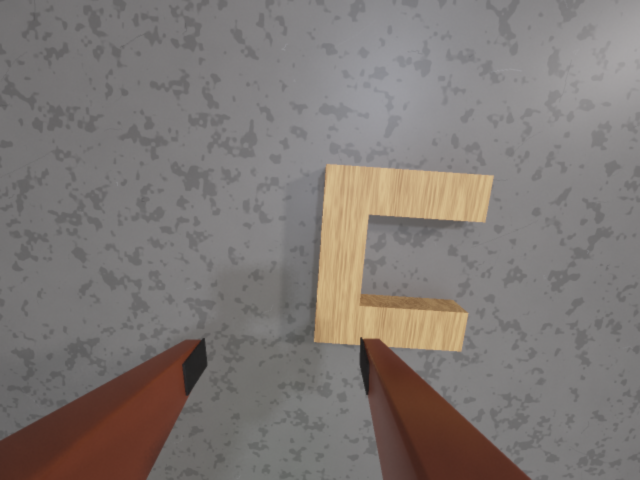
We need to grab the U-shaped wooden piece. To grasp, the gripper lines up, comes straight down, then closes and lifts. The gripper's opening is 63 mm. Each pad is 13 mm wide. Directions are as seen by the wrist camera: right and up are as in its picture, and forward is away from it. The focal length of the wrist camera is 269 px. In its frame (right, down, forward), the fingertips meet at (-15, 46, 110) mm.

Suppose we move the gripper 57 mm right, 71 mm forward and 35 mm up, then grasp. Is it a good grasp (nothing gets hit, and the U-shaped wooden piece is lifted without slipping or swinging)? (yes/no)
no
